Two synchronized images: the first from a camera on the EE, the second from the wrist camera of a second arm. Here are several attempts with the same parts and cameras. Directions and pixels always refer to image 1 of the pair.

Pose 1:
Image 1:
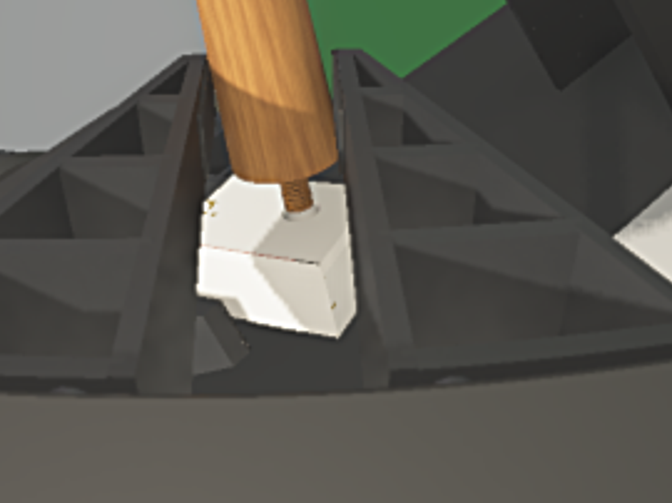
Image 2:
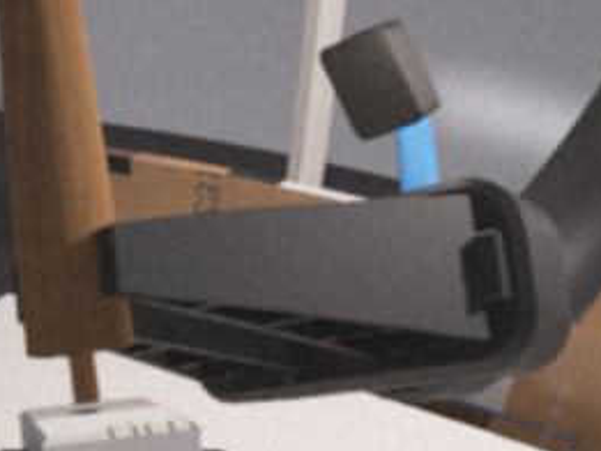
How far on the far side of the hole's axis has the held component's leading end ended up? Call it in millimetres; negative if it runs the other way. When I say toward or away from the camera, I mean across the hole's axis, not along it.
-1
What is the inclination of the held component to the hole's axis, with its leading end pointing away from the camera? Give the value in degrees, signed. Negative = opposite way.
-4
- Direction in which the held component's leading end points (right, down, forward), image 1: [0.19, 0.93, 0.32]

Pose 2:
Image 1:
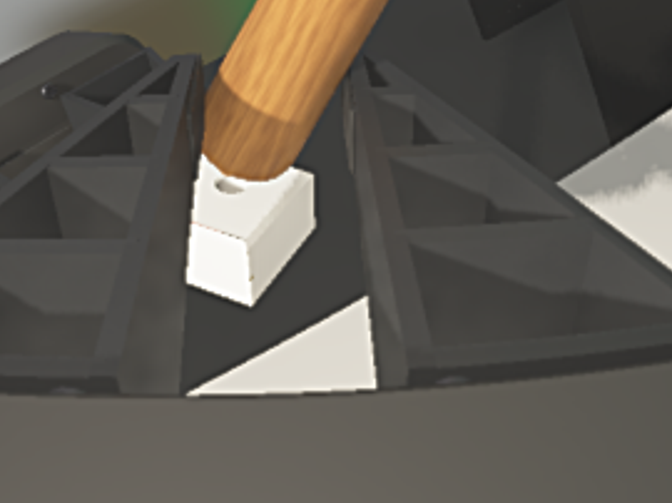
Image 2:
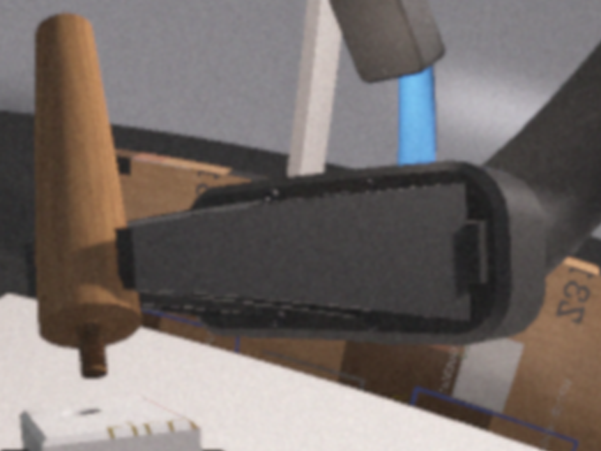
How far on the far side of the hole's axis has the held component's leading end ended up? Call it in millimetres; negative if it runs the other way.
-4
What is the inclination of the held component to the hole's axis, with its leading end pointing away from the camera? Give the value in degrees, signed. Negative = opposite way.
22
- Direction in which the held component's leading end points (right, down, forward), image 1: [-0.39, 0.63, 0.67]

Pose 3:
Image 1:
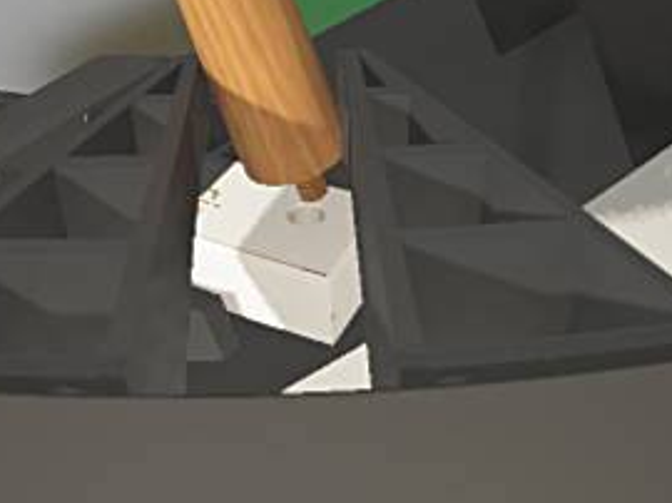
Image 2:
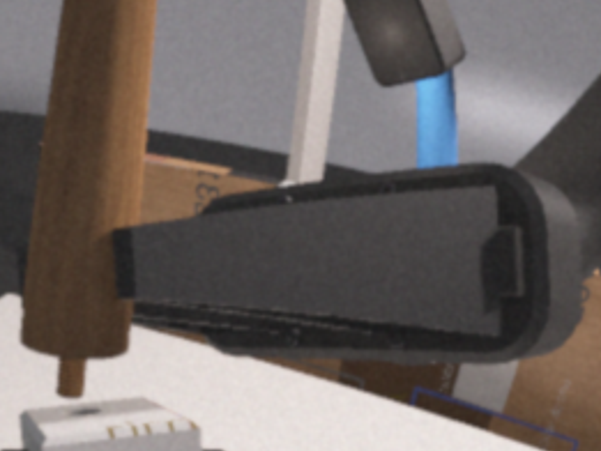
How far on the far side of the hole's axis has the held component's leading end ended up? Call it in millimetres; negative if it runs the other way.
1
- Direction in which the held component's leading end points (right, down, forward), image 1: [0.31, 0.84, 0.44]

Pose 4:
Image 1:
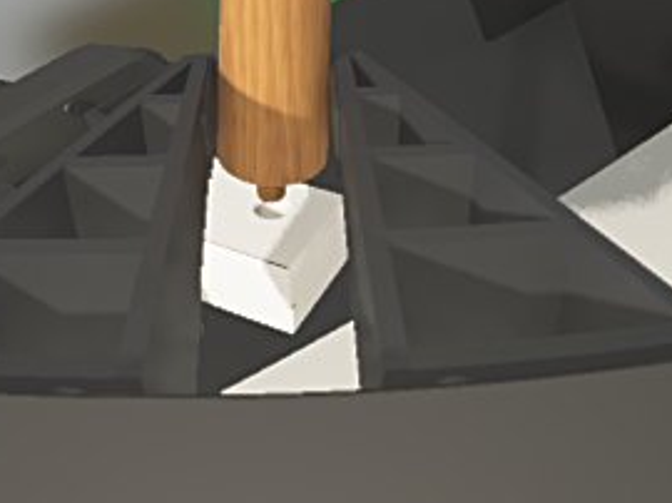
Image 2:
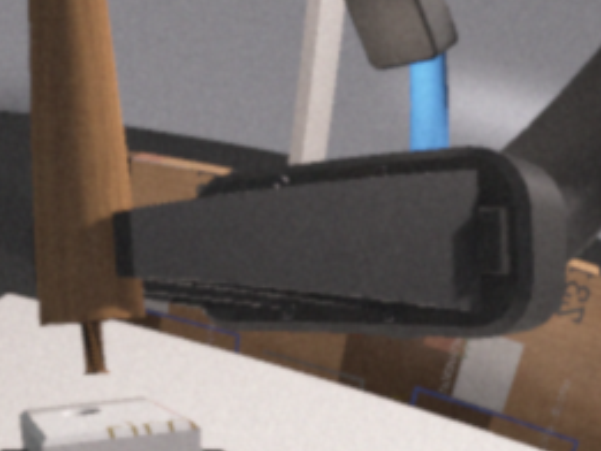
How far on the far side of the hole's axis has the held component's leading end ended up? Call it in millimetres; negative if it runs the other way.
-5
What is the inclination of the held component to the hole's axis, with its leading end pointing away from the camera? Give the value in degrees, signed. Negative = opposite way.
3
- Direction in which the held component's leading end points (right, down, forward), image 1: [-0.05, 0.86, 0.51]

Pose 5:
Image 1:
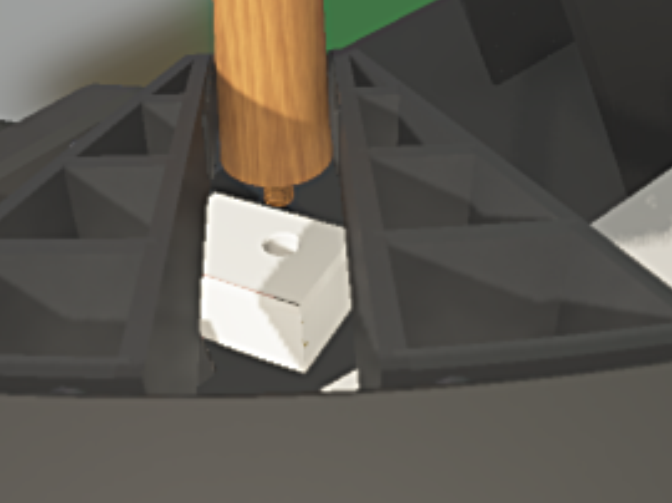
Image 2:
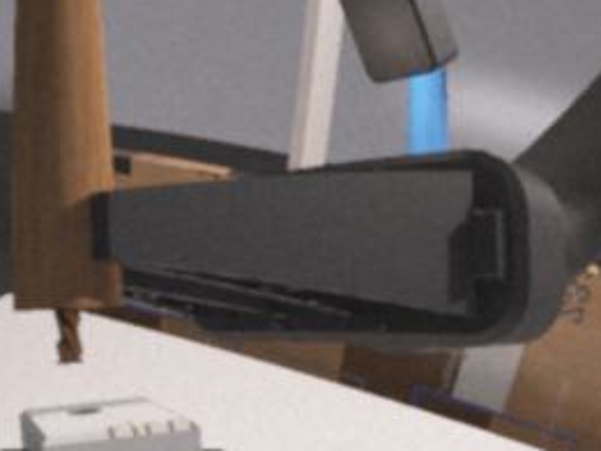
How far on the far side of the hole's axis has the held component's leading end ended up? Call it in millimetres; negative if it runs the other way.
2
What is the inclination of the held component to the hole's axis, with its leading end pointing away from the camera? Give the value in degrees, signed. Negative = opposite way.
3
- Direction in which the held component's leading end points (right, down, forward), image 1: [0.01, 0.88, 0.48]
